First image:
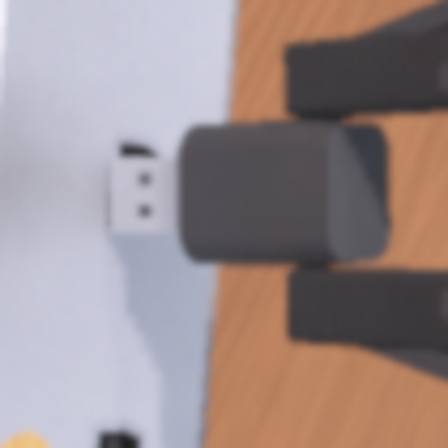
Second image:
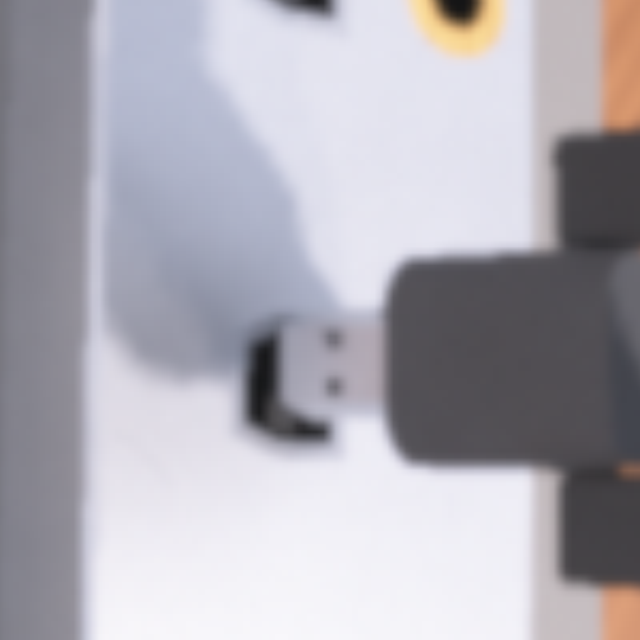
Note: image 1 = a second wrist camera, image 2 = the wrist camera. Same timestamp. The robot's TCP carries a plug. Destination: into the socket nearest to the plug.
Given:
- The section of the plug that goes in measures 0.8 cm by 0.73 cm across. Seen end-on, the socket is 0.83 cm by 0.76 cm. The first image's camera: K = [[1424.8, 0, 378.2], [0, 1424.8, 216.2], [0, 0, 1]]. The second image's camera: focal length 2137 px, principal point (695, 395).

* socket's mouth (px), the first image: (139, 181)
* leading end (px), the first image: (133, 195)
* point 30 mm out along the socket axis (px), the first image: (369, 193)
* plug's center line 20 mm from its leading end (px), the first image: (267, 193)
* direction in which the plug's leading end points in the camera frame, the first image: [-0.80, 0.00, 0.61]
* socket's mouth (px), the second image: (288, 386)
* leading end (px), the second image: (317, 364)
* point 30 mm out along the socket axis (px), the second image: (555, 357)
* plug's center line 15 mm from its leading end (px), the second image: (464, 361)
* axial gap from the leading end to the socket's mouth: 0.8 mm
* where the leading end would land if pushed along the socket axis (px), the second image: (310, 364)
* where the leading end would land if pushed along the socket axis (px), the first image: (127, 195)

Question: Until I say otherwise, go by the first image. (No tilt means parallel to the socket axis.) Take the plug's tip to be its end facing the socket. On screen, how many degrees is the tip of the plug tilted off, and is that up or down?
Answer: 3°, down

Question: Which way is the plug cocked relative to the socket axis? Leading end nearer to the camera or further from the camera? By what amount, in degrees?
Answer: 8 deg further

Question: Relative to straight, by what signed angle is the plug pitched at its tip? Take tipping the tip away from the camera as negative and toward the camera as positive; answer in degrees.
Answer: -8°

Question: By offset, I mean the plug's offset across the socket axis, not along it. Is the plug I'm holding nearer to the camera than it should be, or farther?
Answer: It's nearer than it should be.

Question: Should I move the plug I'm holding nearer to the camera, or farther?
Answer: I should move it farther.

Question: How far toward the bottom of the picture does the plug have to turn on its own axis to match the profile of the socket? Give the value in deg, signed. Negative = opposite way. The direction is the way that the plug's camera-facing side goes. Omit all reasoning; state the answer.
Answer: -4

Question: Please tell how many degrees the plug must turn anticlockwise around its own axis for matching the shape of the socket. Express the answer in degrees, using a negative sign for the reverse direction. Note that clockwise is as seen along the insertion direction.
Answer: -4

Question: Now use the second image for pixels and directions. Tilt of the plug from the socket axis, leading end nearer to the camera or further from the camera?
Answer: nearer

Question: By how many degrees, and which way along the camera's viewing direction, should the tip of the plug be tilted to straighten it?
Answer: 8° away from the camera

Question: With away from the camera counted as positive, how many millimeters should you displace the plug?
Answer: -2.1 mm

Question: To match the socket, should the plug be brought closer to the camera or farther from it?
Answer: Closer
